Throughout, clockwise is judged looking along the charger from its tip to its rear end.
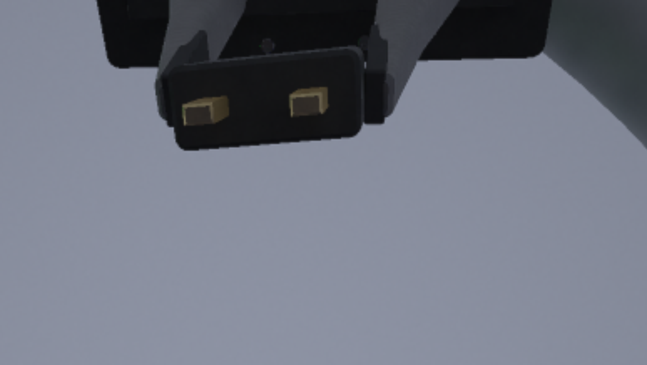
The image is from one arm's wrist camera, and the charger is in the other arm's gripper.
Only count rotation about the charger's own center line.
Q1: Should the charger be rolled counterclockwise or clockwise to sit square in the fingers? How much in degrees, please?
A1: 4° clockwise
